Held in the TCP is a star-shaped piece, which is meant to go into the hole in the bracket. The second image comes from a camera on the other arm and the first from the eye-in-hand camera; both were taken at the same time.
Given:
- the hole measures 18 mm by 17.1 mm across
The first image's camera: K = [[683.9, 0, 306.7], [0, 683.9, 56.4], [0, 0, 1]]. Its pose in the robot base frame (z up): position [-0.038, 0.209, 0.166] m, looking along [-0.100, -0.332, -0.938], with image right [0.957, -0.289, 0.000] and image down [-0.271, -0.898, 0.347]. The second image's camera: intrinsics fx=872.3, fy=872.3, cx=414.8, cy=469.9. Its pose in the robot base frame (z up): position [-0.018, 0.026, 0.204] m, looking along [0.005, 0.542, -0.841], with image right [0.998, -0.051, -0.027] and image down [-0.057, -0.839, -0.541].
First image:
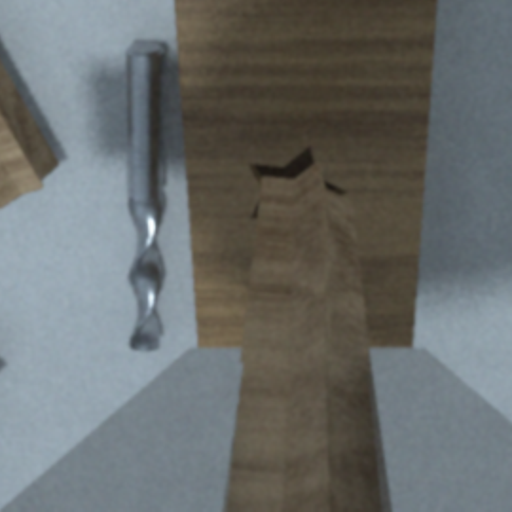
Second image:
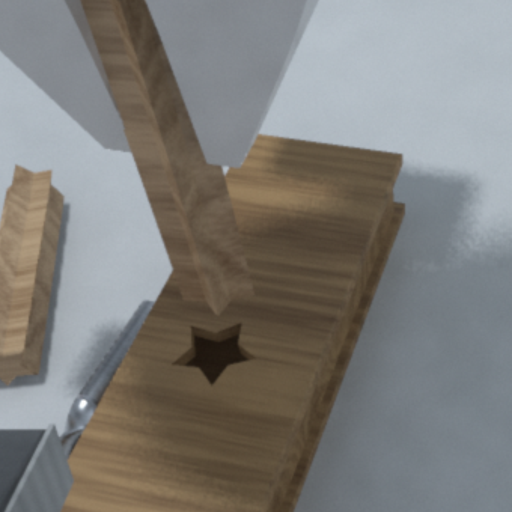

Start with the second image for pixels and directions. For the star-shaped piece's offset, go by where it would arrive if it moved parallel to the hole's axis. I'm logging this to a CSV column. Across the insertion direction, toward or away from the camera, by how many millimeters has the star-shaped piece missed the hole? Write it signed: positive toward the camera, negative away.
-4
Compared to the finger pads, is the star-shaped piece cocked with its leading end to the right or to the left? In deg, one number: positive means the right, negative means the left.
0
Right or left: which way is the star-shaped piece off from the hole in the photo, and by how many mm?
Right, 5 mm
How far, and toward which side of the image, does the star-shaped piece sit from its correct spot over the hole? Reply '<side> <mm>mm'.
right 5mm
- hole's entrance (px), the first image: (293, 191)
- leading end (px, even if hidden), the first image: (303, 200)
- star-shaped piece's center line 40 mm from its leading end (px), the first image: (300, 419)
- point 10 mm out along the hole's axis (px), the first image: (291, 225)
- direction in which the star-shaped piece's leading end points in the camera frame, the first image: [0.00, -0.34, 0.94]
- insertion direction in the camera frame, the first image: [0.00, -0.35, 0.94]
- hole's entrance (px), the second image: (214, 351)
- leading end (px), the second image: (220, 290)
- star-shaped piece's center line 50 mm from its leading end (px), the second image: (151, 61)
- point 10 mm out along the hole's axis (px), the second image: (203, 318)
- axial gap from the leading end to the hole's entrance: 12 mm
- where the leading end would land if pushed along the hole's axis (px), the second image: (232, 331)
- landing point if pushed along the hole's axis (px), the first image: (303, 161)
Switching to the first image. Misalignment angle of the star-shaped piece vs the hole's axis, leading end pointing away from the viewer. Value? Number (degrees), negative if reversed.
0
